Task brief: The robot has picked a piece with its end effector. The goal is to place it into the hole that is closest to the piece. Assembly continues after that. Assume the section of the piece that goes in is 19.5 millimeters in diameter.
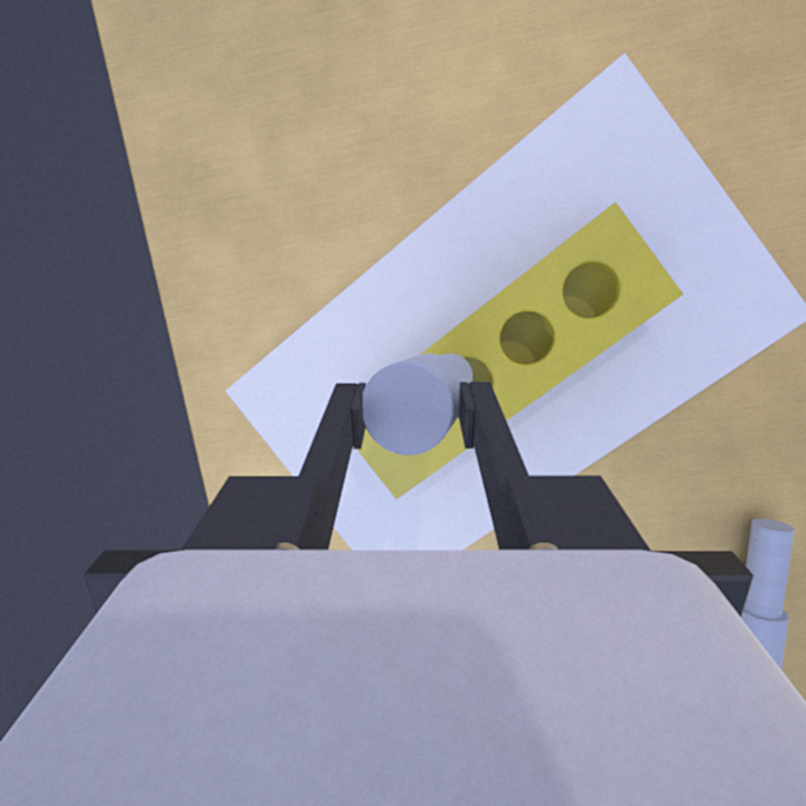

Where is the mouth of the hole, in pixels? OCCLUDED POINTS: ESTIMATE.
(466, 383)

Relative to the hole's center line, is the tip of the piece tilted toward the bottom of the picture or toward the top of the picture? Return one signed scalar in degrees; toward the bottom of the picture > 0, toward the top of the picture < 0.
0

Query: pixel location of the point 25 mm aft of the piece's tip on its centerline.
(441, 382)

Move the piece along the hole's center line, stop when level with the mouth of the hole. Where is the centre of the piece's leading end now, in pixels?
(451, 371)

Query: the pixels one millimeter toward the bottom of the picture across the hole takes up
2.1

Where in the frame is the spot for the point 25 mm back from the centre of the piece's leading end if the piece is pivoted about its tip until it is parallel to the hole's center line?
(447, 382)

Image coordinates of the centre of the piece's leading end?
(450, 376)

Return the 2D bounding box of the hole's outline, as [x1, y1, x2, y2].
[440, 357, 493, 409]

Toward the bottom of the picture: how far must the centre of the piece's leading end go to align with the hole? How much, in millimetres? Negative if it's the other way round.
5

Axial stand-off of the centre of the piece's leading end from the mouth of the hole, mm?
Can't tell exactly from nearly end-on: probably 5 to 31 mm. A side view would help.

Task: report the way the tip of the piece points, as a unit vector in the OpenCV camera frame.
[0.24, -0.16, 0.96]

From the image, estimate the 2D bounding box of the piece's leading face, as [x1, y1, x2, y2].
[428, 353, 472, 398]

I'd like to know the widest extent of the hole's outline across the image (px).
53

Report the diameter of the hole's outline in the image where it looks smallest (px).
52

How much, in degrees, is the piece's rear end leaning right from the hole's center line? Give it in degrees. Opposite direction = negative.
-6

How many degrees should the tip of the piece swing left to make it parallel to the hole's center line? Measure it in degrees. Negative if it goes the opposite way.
6

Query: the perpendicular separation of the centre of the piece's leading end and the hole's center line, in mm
9
